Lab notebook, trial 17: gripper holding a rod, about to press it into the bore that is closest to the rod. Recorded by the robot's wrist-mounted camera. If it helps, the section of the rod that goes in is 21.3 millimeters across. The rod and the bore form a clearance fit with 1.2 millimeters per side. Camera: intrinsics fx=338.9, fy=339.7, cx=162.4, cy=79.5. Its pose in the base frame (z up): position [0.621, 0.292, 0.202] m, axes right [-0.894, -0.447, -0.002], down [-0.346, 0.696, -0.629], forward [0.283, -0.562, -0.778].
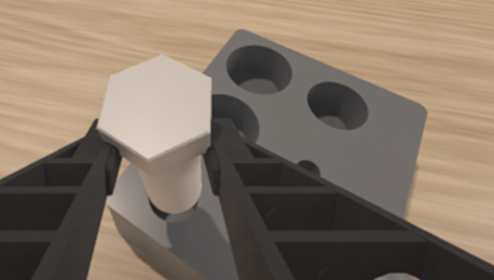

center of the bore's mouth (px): (173, 196)
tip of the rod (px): (174, 185)
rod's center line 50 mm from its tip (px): (160, 122)
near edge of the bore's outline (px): (171, 222)
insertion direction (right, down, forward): [0.00, 0.63, 0.78]
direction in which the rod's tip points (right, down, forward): [0.10, 0.59, 0.80]
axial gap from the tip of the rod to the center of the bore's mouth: 29 mm
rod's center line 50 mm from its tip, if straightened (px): (178, 115)
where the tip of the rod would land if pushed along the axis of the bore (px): (172, 209)

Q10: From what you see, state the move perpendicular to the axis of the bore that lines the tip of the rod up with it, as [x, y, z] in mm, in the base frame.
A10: [2.4, -5.7, 0.0]

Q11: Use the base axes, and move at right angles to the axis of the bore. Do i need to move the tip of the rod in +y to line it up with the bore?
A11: no

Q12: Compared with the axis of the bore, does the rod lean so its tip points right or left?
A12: right

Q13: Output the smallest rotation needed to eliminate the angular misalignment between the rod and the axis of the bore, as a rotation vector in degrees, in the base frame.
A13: [5, -4, 0]

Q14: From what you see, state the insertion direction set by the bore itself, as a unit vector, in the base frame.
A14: [0.00, 0.00, -1.00]

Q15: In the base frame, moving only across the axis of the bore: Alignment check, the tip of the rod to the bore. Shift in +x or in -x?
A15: +x

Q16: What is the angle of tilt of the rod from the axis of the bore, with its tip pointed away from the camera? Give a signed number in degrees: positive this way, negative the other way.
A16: 3

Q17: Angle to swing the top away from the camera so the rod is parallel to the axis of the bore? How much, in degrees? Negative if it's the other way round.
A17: 3

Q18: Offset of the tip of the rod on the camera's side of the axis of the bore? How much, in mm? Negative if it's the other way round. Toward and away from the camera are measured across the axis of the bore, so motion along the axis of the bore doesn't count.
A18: 6
